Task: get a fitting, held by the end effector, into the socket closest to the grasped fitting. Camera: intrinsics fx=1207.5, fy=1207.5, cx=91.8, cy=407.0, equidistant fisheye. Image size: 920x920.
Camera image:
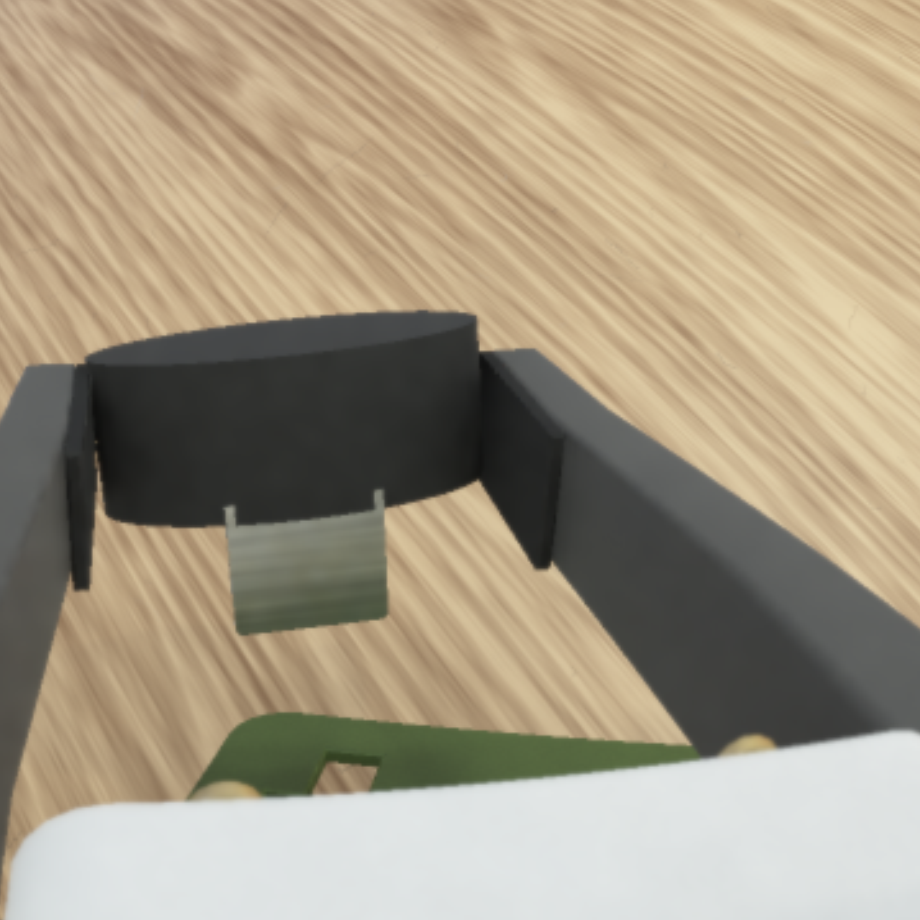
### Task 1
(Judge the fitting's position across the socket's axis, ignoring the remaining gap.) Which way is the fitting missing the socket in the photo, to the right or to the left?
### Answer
It's missing it to the left.

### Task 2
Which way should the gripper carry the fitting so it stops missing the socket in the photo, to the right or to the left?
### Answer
It should carry it to the right.

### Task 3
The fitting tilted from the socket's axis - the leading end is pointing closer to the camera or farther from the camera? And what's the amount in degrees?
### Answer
2.8 degrees farther

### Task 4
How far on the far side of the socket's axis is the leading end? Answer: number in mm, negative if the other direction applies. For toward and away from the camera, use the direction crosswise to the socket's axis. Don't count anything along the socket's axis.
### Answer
+0.5

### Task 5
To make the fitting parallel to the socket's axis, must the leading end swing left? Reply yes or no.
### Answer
Yes

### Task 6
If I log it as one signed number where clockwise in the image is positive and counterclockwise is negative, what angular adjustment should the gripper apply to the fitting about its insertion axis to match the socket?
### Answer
20.9°

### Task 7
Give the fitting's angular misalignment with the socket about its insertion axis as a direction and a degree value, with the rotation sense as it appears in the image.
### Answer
anticlockwise 20.9 deg
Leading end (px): [303, 597]
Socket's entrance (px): [340, 784]
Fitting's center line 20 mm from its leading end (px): [295, 476]
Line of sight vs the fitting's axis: 65.0 degrees
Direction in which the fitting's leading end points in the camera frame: [0.12, 0.96, 0.26]
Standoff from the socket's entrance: 33.6 mm
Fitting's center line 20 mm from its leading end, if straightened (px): [302, 474]
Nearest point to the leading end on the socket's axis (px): [343, 598]
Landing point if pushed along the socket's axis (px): [302, 783]
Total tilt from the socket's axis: 4.3 degrees
